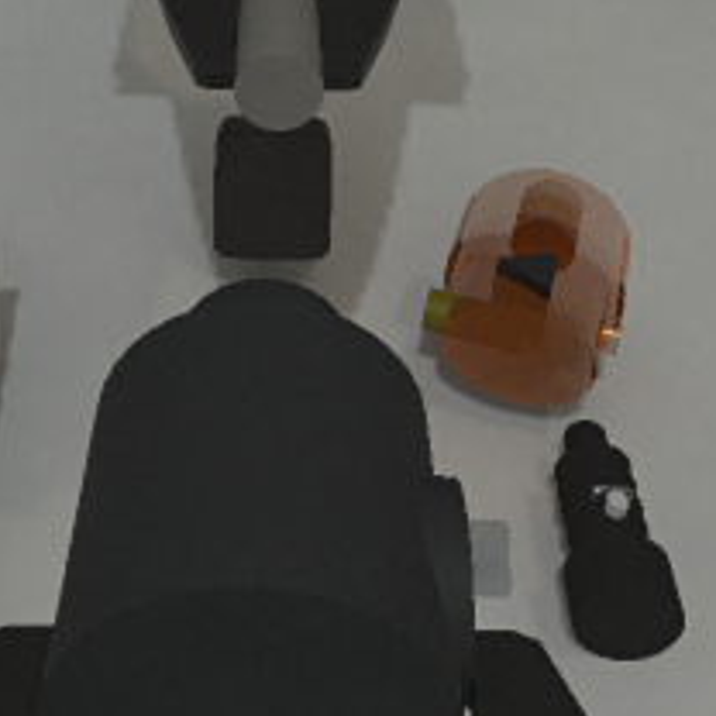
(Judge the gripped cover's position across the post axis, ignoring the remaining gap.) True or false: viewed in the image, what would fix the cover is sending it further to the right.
True
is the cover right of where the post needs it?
no
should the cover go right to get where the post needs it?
yes
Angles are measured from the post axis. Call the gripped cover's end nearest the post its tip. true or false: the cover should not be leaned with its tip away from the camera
true
